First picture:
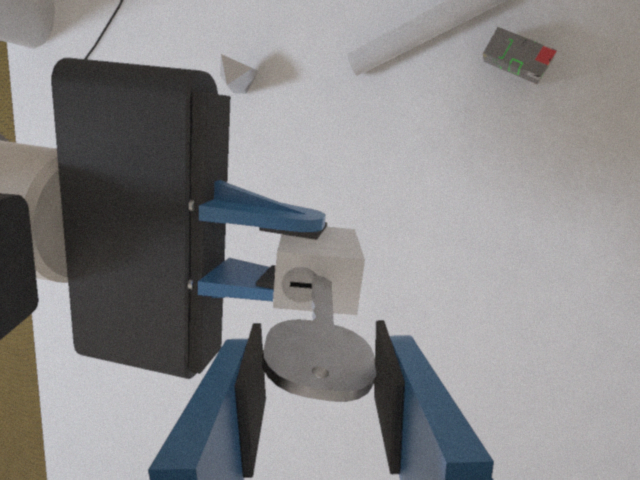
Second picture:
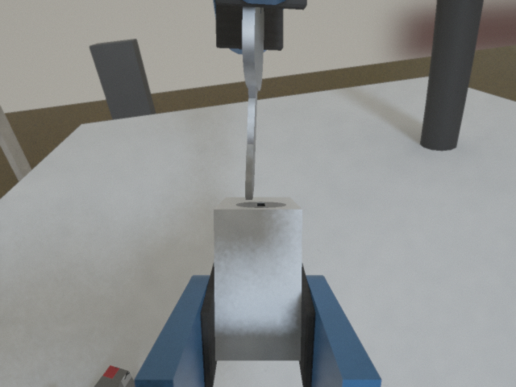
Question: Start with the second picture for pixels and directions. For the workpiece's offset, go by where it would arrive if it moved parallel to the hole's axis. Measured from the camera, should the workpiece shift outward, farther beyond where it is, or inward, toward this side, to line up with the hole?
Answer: Inward

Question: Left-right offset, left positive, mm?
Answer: 3 mm

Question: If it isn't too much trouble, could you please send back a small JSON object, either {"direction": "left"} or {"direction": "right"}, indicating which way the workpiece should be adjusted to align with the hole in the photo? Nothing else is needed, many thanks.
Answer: {"direction": "right"}

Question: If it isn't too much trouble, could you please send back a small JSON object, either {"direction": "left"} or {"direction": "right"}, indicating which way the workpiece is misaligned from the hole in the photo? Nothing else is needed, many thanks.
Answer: {"direction": "left"}

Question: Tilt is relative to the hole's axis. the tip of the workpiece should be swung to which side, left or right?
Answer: right
